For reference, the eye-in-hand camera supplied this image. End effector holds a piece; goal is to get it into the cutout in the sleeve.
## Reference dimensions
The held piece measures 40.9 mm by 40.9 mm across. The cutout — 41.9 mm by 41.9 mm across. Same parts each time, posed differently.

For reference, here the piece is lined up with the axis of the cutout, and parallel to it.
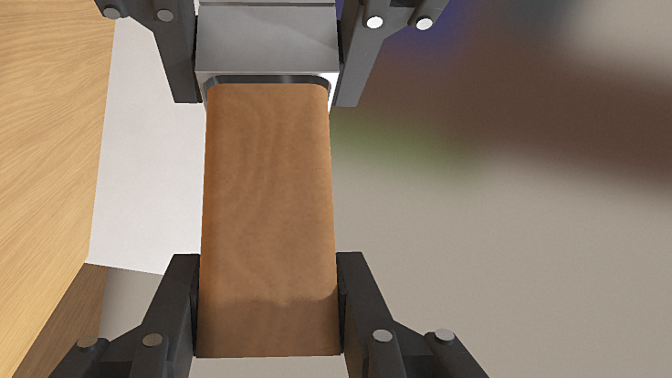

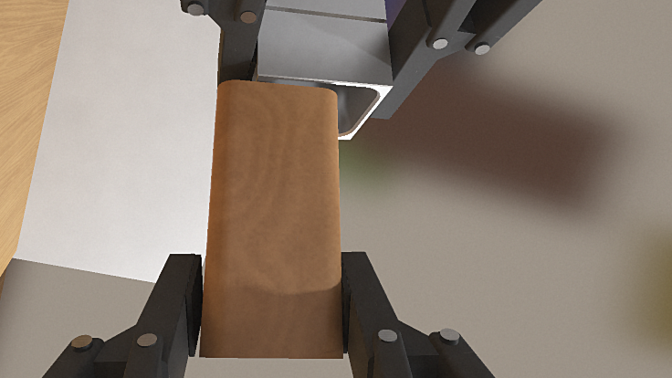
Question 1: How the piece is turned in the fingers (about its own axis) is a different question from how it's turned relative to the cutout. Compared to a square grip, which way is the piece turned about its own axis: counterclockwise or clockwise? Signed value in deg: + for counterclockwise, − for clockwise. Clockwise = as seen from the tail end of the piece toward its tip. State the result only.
-7

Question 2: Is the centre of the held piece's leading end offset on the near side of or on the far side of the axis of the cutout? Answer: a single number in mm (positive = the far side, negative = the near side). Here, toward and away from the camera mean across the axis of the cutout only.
-5.2

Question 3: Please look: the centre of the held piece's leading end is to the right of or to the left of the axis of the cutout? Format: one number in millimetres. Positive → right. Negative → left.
-13.9

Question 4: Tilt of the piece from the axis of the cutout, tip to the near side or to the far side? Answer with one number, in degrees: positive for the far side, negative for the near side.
-1

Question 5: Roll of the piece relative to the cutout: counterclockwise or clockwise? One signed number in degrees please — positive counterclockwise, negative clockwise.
2

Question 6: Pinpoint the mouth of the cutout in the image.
(310, 112)

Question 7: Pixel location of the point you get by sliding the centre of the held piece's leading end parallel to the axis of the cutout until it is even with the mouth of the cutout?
(272, 106)

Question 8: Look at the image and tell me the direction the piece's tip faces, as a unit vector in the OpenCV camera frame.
[0.01, -0.94, 0.35]

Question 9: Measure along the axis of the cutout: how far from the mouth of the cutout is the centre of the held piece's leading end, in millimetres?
1.7 mm

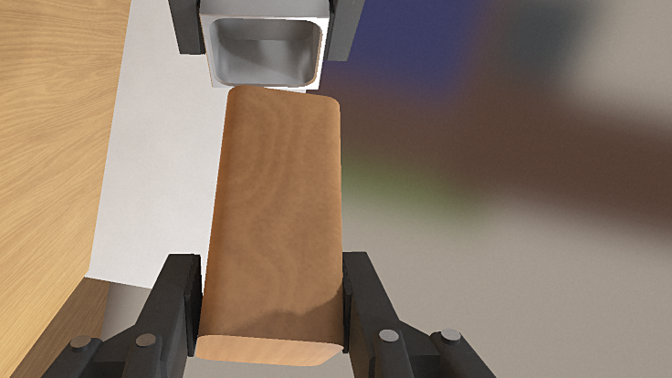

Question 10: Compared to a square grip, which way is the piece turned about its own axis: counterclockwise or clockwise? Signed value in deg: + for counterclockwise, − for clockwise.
-8

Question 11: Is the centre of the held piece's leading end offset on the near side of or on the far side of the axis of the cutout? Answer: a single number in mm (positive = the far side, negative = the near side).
4.0

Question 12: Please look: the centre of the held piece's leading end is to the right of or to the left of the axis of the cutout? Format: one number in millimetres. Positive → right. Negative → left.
5.5

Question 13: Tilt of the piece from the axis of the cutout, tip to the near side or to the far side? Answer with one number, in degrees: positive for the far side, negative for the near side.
5

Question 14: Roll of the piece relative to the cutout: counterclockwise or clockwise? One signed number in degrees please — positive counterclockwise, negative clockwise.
-8

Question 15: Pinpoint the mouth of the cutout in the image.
(265, 56)

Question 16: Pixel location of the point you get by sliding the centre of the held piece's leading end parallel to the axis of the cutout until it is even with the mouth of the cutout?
(278, 62)

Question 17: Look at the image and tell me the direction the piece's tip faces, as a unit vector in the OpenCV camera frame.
[0.04, -0.86, 0.51]

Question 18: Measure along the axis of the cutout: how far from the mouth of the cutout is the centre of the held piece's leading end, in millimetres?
28.4 mm

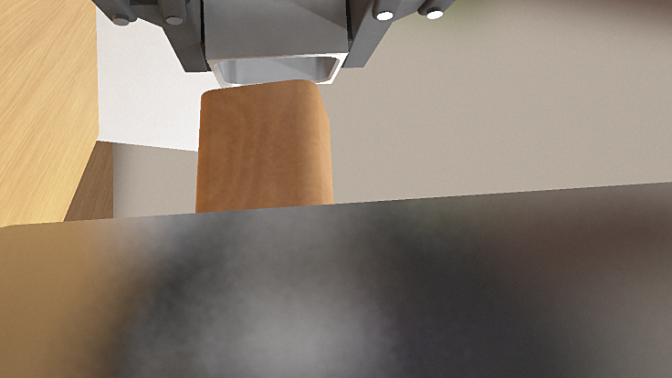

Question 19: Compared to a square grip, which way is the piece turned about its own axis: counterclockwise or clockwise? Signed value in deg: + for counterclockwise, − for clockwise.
14

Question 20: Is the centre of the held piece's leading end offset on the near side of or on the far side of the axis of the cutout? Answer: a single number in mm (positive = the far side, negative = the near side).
-3.5

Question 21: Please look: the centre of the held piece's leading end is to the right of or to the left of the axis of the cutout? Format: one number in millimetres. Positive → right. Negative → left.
-3.8

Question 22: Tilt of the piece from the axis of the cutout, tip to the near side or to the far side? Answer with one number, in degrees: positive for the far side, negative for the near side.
17

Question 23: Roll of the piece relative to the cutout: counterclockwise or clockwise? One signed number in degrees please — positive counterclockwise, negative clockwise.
13

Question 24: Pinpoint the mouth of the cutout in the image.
(277, 73)

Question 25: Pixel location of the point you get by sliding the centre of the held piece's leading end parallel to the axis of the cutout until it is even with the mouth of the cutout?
(266, 71)

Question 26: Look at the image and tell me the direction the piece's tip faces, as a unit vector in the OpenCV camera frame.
[-0.02, -0.93, 0.36]

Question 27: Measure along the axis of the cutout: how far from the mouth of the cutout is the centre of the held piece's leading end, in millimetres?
14.7 mm

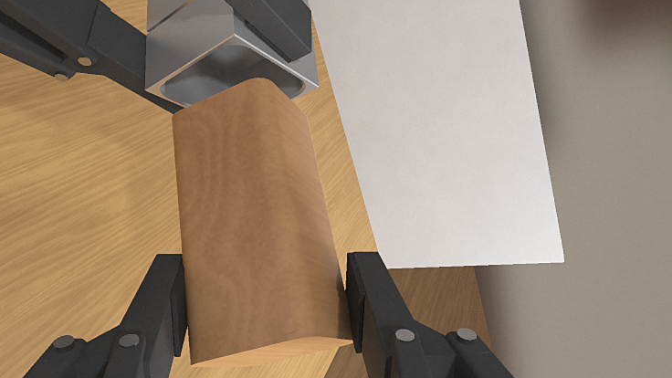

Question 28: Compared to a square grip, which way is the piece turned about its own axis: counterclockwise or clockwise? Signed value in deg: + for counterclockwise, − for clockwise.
29

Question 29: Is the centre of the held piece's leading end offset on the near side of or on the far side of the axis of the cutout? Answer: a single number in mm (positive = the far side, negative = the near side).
1.9

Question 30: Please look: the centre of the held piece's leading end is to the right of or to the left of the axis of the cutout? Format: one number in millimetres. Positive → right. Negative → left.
2.5

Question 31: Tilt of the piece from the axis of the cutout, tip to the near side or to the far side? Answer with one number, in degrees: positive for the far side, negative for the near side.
3

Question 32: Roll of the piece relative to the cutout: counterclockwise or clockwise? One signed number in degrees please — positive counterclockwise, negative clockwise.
-13

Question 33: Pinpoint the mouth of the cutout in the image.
(234, 89)

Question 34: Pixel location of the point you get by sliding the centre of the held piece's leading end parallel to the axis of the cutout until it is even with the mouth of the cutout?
(240, 91)

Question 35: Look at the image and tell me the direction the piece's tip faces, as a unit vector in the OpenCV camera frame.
[-0.17, -0.88, 0.44]

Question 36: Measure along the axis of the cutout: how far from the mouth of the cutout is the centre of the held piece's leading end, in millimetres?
12.4 mm

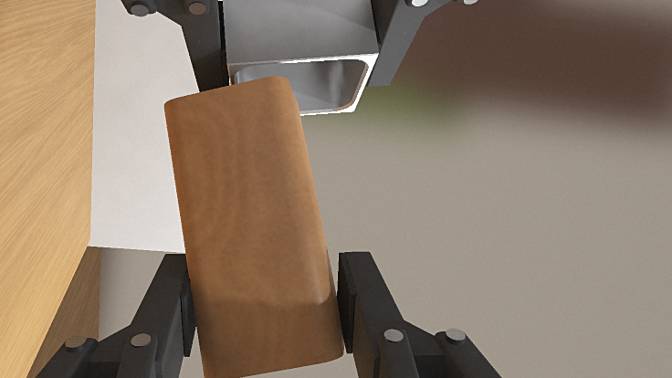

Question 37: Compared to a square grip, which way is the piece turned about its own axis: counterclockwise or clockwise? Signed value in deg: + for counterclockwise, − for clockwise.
10

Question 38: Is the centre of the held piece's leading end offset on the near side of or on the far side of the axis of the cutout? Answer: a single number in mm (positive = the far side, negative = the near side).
-0.4

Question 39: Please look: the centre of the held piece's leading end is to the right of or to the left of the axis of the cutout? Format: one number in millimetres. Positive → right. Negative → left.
-22.4

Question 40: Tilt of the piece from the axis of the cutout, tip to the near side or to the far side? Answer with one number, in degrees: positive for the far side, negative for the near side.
-5

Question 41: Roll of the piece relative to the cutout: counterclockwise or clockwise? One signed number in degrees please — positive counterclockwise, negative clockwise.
11

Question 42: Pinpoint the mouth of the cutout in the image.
(299, 91)

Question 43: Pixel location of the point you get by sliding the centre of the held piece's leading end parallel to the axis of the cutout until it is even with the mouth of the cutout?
(235, 96)

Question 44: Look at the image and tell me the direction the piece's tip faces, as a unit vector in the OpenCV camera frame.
[-0.19, -0.96, 0.19]

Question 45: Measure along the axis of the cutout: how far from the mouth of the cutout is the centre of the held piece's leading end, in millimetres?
3.4 mm
